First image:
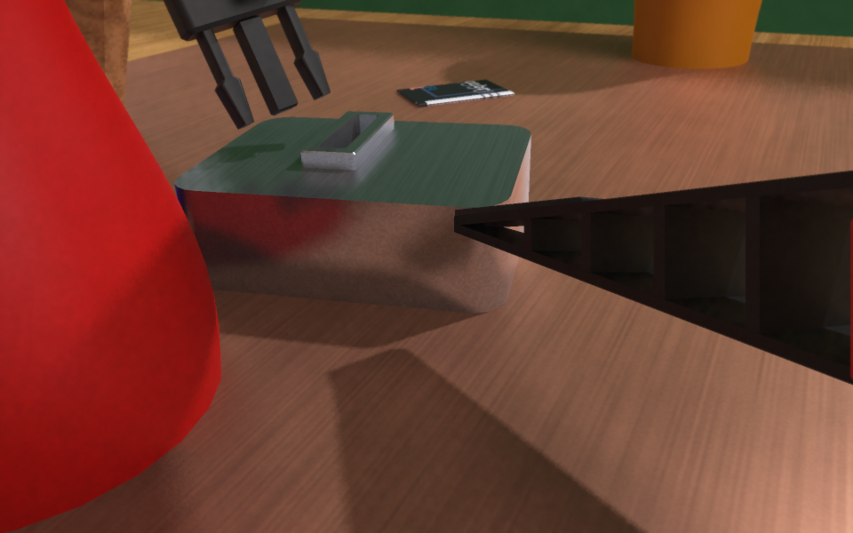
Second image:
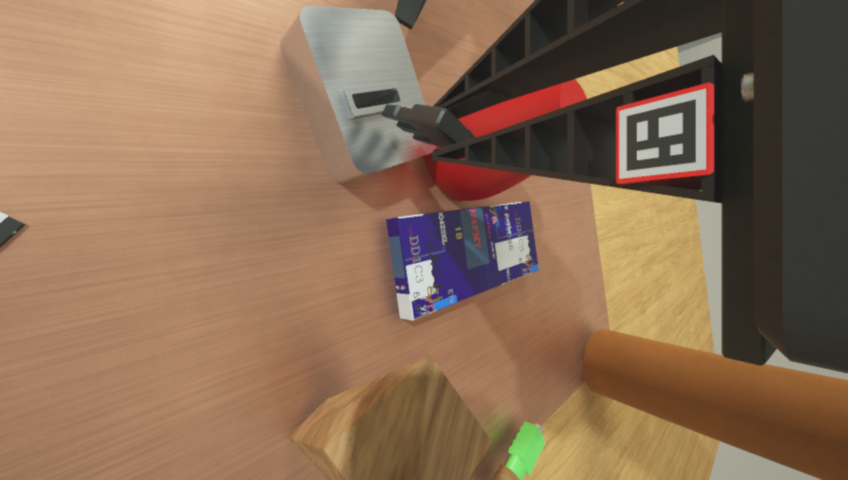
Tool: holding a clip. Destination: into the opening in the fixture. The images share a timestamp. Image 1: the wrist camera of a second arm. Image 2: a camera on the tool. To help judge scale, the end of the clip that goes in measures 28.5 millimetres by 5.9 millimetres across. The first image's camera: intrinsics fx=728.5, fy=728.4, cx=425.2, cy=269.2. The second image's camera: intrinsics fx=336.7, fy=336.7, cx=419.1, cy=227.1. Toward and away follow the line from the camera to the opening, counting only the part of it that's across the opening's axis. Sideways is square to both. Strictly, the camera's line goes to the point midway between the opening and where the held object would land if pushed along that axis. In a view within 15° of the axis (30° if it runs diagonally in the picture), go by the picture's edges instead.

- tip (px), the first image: [285, 110]
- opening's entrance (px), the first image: [350, 130]
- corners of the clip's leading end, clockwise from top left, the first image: [237, 129], [244, 125], [331, 92], [322, 97]
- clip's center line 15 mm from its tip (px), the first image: [260, 54]
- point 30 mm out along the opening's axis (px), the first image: [341, 9]
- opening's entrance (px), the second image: [377, 98]
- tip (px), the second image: [401, 123]
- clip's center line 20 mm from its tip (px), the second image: [427, 128]
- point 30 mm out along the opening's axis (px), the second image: [416, 72]
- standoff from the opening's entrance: 5.9 mm
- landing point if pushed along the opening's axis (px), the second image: [394, 126]
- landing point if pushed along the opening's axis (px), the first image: [288, 133]
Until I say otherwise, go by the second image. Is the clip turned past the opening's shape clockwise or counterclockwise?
clockwise
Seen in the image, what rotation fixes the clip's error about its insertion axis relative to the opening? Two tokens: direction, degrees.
anticlockwise 39.4
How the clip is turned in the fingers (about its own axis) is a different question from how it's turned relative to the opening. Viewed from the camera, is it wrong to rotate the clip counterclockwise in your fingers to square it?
No
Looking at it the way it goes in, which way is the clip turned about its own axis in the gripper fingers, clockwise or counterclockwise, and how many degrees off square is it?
18.0° clockwise
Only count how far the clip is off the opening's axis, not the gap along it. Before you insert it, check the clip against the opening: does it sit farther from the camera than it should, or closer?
Farther
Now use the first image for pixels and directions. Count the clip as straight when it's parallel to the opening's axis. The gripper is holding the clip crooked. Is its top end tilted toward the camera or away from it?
away
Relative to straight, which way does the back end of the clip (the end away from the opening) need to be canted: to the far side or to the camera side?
Camera side
